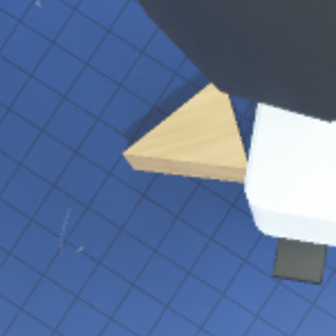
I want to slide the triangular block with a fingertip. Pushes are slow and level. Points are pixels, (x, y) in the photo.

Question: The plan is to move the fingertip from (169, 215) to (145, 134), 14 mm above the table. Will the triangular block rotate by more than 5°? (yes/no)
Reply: yes
